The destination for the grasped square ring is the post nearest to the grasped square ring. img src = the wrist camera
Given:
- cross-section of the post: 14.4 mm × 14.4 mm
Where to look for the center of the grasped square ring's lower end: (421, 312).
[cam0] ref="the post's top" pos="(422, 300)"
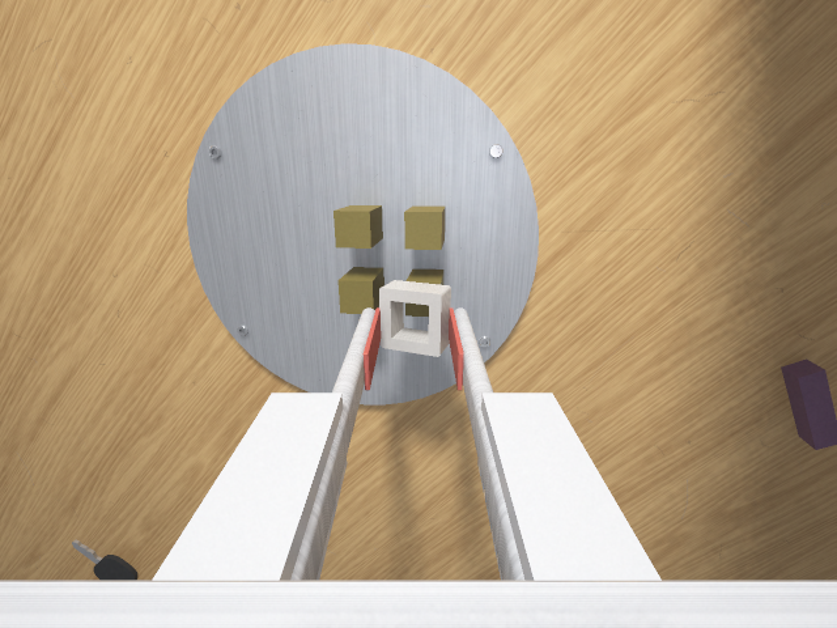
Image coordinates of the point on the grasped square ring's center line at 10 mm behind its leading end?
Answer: (411, 320)

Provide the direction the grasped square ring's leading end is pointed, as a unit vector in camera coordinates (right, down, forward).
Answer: [0.36, -0.31, 0.88]

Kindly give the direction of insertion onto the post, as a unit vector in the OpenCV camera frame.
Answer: [0.11, -0.34, 0.93]

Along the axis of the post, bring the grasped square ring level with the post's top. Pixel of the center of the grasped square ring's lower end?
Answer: (422, 308)

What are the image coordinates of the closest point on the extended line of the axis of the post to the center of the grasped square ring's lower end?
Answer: (421, 303)

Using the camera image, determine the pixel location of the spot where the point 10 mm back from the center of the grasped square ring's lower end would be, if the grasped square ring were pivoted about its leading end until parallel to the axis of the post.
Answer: (418, 321)

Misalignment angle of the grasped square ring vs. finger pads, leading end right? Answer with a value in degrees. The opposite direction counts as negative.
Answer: 21

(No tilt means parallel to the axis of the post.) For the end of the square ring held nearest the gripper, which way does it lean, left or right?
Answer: left

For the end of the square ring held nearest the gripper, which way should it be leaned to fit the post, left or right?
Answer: right

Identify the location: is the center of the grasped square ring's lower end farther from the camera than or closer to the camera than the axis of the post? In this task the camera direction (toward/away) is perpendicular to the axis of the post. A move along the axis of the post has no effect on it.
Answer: Farther

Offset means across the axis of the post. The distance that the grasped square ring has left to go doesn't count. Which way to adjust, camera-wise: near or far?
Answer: Near.
